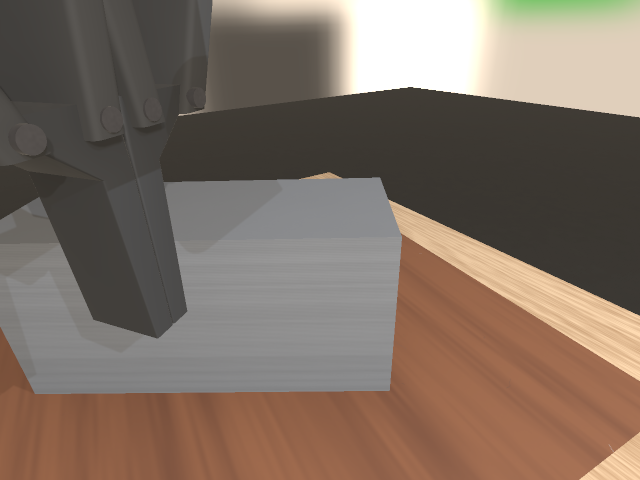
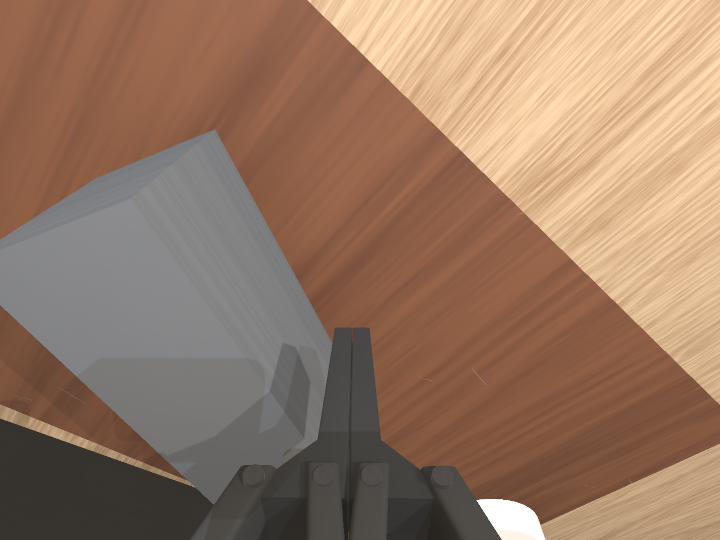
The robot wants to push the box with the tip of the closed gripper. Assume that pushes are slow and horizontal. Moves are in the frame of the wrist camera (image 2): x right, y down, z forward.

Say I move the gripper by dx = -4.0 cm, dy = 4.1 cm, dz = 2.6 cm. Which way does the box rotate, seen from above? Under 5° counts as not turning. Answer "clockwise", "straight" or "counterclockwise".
clockwise
